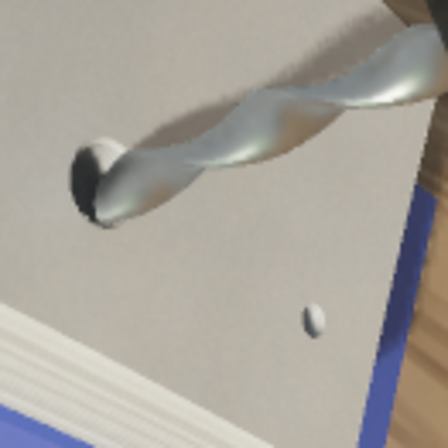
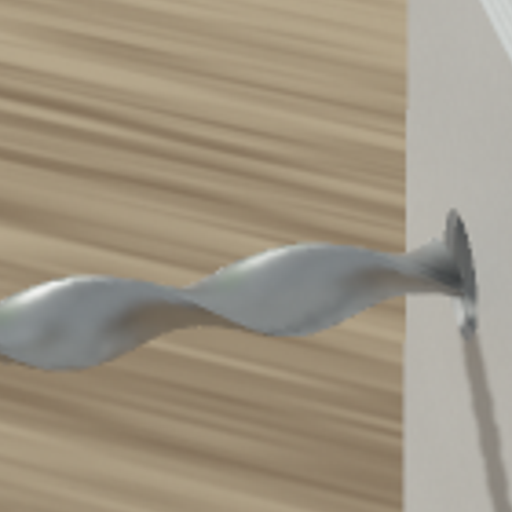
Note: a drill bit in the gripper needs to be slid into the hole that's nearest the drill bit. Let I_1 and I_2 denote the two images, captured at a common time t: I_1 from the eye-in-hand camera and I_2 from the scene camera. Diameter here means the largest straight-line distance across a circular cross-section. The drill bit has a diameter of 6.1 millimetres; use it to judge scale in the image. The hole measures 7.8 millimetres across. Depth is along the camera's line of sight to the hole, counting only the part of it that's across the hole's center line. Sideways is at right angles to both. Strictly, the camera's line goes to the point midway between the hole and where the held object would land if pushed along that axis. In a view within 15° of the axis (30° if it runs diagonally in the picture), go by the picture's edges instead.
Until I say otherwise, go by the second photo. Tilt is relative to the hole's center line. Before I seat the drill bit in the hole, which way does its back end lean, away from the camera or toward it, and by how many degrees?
Toward the camera, by 7 degrees.
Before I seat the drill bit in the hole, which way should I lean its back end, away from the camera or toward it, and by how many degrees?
Away from the camera, by 7 degrees.
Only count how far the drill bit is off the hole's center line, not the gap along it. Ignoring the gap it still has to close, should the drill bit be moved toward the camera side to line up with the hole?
Yes
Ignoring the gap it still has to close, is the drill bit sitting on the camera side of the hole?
No
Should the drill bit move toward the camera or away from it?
toward
